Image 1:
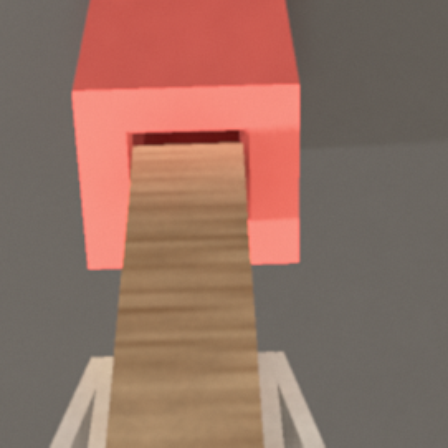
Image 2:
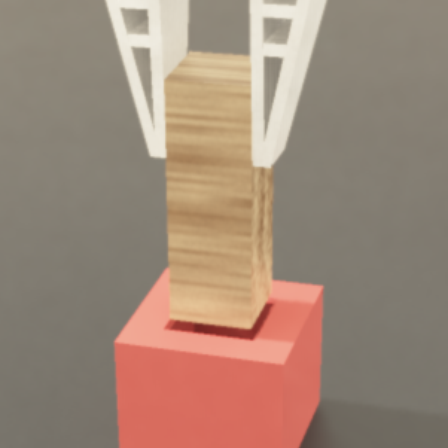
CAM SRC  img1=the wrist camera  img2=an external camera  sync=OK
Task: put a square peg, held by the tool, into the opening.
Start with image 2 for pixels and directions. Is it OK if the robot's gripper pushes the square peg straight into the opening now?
Yes. It's lined up and straight, so push it straight in.
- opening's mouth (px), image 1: x=189, y=180
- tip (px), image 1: x=189, y=189
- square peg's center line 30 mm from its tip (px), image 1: x=188, y=405
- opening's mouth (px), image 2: x=221, y=313
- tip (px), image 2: x=221, y=305
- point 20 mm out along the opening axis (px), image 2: x=221, y=200
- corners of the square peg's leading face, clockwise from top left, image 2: x=194, y=283, x=271, y=292, x=250, y=329, x=170, y=319
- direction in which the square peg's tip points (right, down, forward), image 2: [0.04, 0.86, 0.51]
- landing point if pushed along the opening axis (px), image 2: x=221, y=313
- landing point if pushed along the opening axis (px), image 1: x=189, y=180

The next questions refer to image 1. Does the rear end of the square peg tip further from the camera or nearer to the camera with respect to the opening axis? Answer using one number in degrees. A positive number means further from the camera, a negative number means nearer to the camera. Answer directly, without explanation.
0
